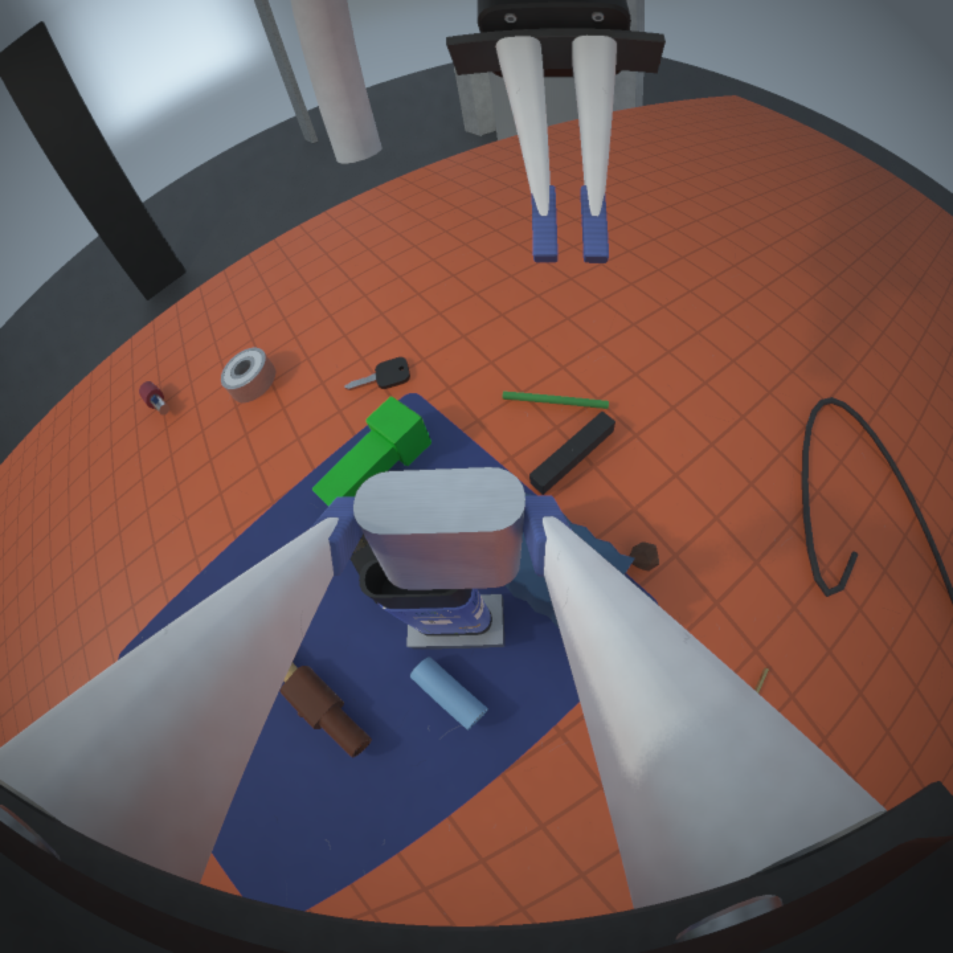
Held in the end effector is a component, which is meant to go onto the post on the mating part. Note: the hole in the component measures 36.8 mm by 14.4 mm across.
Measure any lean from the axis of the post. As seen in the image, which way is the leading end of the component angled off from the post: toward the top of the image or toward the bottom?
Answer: bottom
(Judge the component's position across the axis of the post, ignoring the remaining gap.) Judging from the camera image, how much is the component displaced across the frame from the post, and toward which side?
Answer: 16.9 mm toward the right
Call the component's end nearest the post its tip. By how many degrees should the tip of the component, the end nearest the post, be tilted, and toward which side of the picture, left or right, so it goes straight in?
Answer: 5° to the right
